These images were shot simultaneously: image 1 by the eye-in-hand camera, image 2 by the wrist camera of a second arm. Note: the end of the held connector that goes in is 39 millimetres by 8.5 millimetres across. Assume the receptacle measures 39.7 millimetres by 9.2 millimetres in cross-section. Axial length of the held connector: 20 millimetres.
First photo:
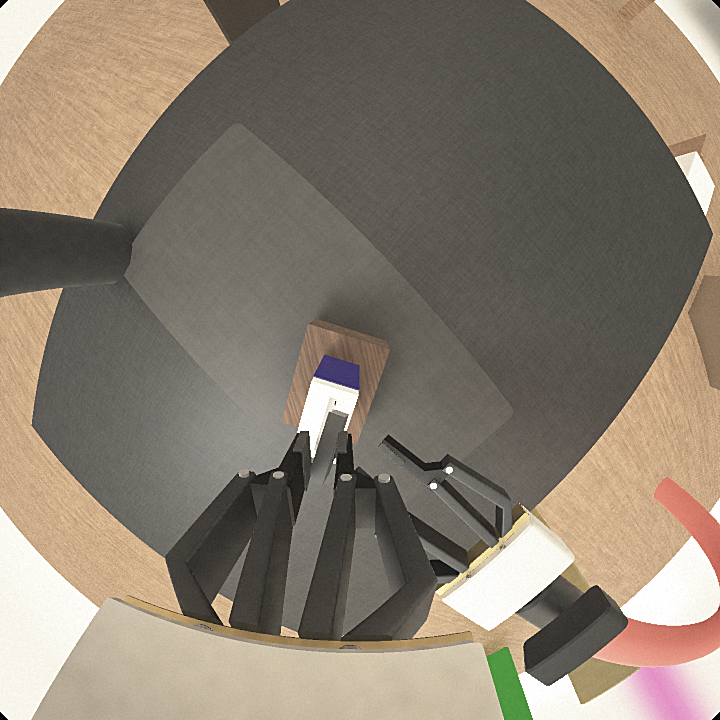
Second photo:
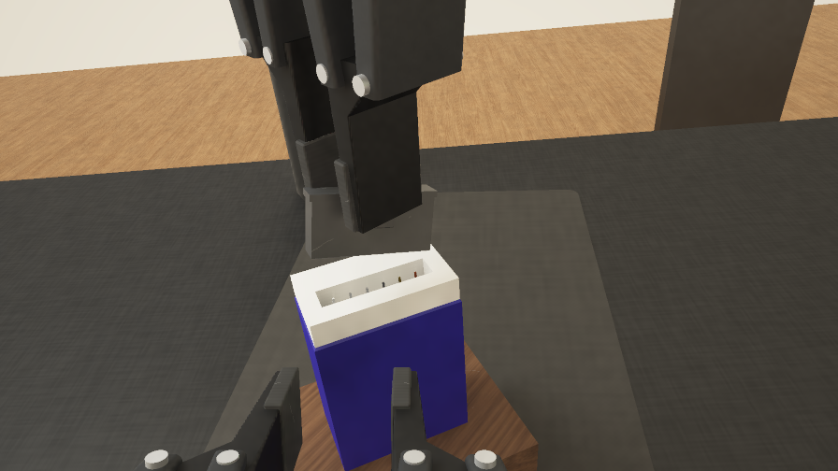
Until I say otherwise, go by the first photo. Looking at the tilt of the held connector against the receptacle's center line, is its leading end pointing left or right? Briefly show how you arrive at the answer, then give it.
Leading end at (332,442)
20 mm back along its center line: (325,449)
If it were straight, that would be at (329,459)
The difference has a component of 6.0 px left
At about 1.87 px/mm, that's 6.0 / 1.87 = 3.2 mm
Its rear end leans asin(3.2 / 20) = 9° that way, so its leading end points right
=> Right

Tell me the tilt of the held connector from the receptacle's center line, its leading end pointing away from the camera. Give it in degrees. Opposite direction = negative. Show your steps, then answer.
Leading end at (332,442)
20 mm back along its center line: (325,449)
If it were straight, that would be at (329,459)
The difference has a component of 8.0 px toward the camera
At about 1.58 px/mm, that's 8.0 / 1.58 = 5.1 mm
Its rear end leans asin(5.1 / 20) = 15° that way, so its leading end points away from the camera
=> +15

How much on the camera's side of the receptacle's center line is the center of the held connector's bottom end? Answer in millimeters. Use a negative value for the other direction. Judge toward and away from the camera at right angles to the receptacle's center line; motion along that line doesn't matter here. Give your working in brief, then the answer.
The first photo: leading end at (332,442), receptacle at (328,426)
The second photo: leading end at (368,250), receptacle at (374,281)
Let g be the gap along the axis, d the offset away from the first photo's camera, and s the offset to the right in the first photo
s ≈ 4.4 mm
In the first photo it looks 8.6 mm out along the axis: 0.44 g + 0.9 d - 0.02 s = 8.6
In the second photo it looks 10.1 mm out along the axis: 0.8 g - 0.2 d - 0.57 s = 10.1
Solving: g = 16.2 mm, d = 1.7 mm
=> -1.7

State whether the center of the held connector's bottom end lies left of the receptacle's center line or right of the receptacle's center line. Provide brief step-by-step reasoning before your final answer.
Leading end at (332,442), receptacle at (328,426)
Gap along the axis ≈ 16.2 mm
Pushed straight in, it lands at (334,430)
Its miss has a component of 6.9 px right
Scale that way ≈ 1.56 px/mm
Offset = 6.9 / 1.56 = 4.4 mm
=> Right

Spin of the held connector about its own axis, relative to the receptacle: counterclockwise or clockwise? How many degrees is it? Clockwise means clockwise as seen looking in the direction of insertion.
0°

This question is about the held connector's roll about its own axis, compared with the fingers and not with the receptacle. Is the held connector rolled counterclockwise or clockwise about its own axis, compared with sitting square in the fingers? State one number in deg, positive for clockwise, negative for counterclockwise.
+18
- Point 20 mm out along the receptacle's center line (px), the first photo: (325,441)
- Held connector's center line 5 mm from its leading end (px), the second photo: (369,235)
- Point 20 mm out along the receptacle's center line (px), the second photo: (366,232)
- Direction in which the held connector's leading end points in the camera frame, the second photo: [-0.07, 0.95, 0.31]
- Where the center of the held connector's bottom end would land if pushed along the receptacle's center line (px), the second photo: (375,290)
